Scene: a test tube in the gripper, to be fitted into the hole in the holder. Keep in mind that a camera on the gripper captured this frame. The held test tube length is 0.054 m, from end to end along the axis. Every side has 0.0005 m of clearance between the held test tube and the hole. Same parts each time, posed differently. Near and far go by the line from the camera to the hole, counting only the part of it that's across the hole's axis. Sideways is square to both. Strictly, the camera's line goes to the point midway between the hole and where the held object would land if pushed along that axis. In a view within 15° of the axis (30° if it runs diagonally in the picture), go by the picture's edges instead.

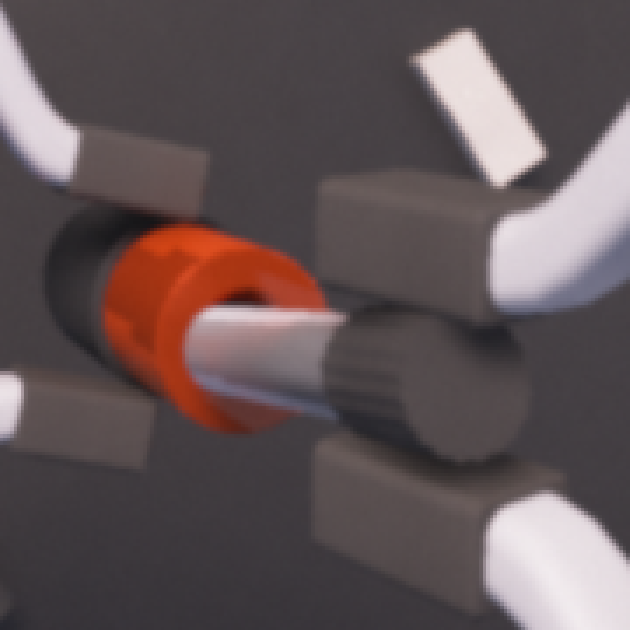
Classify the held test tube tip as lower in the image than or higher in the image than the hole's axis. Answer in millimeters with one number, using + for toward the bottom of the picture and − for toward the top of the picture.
2

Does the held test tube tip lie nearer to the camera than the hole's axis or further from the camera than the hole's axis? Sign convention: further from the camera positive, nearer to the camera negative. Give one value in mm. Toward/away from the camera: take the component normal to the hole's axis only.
-4
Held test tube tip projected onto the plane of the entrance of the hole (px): (211,343)
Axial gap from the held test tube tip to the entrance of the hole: 3 mm

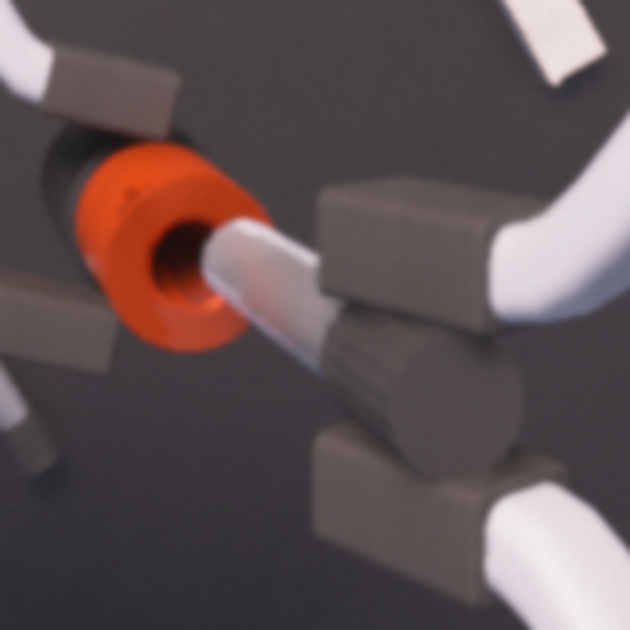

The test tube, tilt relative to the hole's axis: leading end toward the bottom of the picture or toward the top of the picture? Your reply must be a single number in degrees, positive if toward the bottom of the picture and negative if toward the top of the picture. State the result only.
1

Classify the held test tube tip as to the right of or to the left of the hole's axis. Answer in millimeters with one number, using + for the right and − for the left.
3

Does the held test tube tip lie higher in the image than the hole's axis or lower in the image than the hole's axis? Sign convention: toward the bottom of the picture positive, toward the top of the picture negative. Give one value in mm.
-3
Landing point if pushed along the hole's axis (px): (220,240)
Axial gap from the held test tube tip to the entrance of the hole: 10 mm

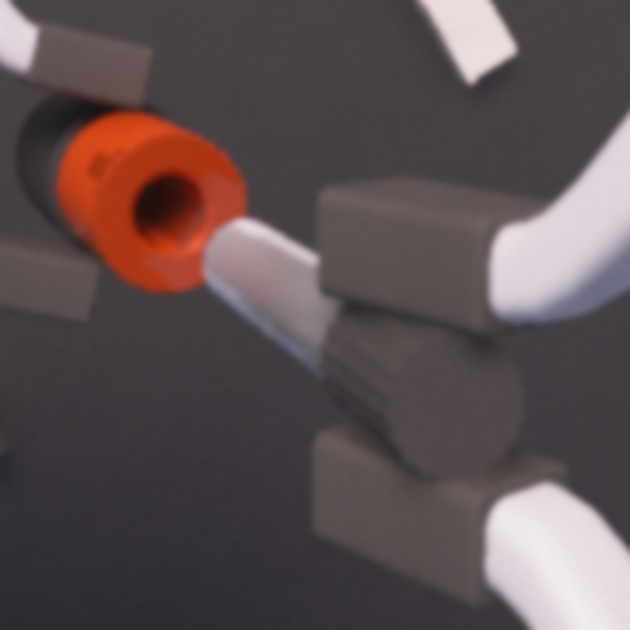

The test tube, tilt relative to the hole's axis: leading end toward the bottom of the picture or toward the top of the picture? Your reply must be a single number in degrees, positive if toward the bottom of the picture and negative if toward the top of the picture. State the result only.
0

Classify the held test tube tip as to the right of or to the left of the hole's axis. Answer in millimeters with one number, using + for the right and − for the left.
0

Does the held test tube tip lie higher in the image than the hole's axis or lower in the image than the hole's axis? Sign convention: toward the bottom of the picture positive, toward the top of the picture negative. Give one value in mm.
0
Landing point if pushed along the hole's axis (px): (171,213)
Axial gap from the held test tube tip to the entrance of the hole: 29 mm

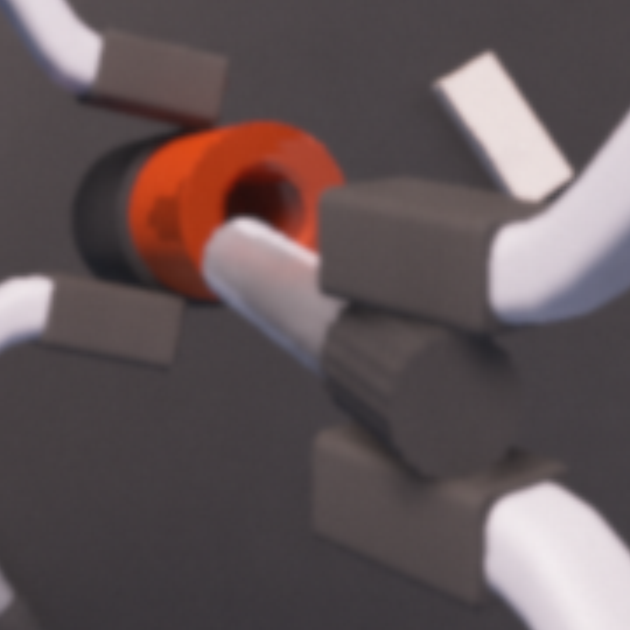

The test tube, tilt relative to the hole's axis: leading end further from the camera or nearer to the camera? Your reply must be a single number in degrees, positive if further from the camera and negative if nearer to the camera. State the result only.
0

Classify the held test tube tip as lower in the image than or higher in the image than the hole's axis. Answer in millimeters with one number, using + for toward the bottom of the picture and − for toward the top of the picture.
5

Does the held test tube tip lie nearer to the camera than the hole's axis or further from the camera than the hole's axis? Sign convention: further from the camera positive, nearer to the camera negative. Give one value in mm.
-5
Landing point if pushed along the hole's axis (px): (226,259)
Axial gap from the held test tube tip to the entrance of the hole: 5 mm

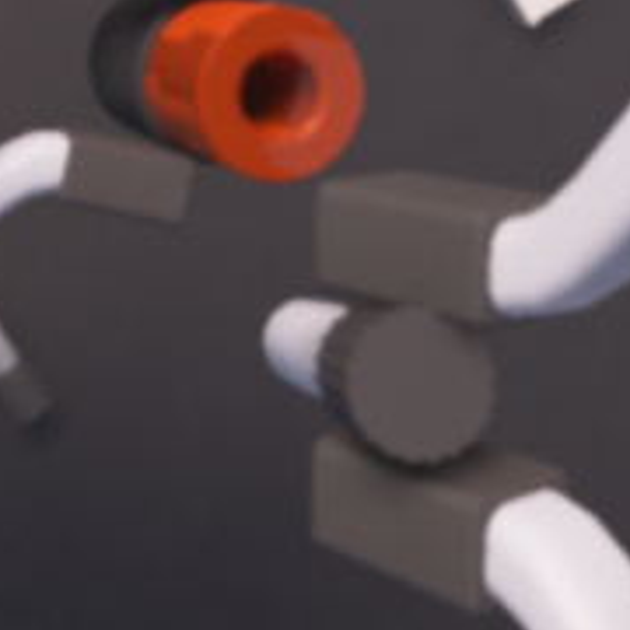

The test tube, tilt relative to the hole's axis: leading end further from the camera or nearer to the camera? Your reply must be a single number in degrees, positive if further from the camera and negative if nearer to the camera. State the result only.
15

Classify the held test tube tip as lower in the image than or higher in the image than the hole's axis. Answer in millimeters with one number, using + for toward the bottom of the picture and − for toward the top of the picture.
24
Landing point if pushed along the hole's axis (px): (269,316)
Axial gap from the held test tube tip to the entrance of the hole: 12 mm

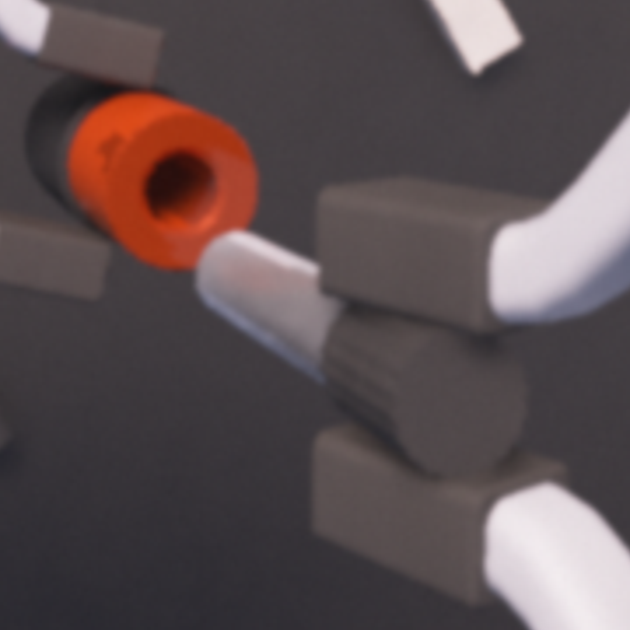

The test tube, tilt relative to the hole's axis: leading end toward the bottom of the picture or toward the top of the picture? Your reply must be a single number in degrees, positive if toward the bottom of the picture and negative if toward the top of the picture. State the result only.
2

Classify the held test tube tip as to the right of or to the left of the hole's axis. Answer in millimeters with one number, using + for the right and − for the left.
-3

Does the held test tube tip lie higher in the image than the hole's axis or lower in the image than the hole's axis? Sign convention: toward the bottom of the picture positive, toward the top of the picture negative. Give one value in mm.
4
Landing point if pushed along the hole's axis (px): (164,223)
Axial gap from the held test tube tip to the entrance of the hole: 30 mm
